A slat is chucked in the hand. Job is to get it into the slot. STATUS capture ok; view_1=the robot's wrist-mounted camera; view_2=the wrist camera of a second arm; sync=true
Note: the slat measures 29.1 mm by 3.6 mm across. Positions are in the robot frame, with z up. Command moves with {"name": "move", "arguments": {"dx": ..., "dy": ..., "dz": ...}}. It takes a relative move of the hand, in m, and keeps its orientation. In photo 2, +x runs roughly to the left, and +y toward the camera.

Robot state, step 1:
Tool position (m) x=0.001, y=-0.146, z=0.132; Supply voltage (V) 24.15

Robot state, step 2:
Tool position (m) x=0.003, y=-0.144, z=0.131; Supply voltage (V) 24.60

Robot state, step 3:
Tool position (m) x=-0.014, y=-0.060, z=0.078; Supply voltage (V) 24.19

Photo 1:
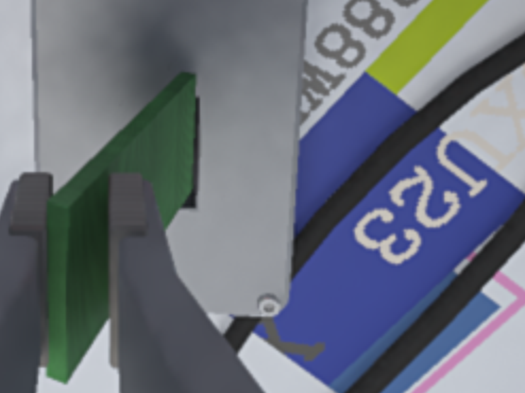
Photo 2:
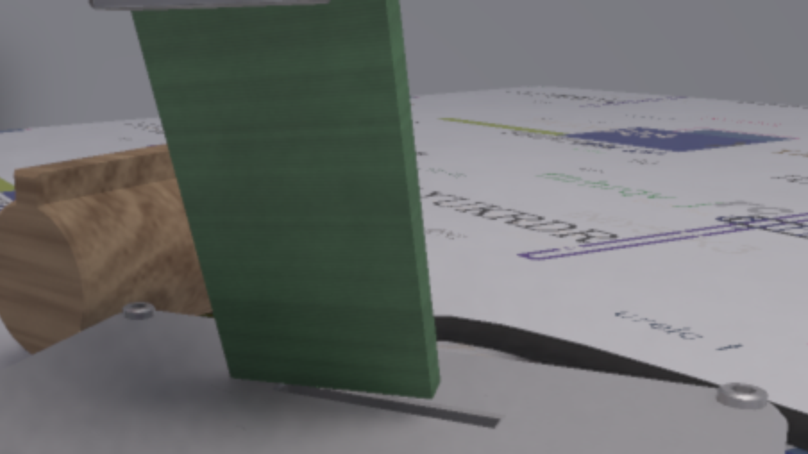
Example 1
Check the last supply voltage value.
24.19 V

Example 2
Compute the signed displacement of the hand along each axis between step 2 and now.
x=-0.017, y=0.084, z=-0.053

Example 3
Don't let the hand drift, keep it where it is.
{"name": "move", "arguments": {"dx": 0.000, "dy": 0.000, "dz": 0.000}}
